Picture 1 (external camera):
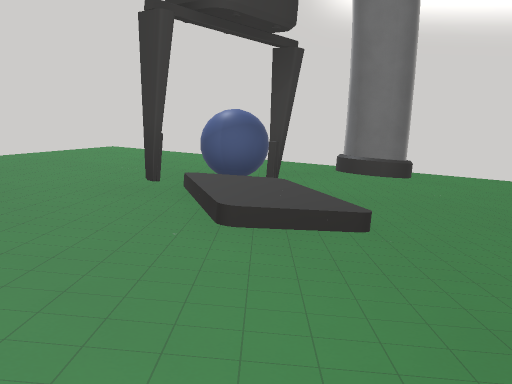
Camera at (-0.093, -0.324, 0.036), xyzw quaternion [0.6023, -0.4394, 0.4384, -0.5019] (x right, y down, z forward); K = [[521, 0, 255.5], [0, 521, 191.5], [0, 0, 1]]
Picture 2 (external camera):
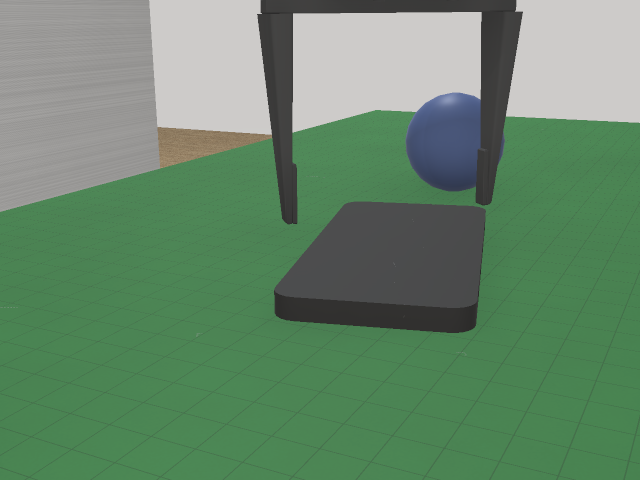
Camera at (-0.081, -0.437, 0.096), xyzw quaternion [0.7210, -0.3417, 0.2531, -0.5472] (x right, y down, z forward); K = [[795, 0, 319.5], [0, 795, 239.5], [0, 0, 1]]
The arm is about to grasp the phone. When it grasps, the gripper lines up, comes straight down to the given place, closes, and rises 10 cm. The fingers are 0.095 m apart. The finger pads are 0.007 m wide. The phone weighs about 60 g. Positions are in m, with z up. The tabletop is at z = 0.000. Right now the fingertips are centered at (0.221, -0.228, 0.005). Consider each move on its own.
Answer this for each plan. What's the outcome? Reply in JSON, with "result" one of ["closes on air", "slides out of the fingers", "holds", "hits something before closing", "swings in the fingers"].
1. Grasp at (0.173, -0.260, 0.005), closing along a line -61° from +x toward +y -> {"result": "holds"}
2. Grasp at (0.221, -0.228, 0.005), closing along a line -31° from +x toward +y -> {"result": "slides out of the fingers"}
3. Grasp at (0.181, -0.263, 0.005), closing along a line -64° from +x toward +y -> {"result": "holds"}
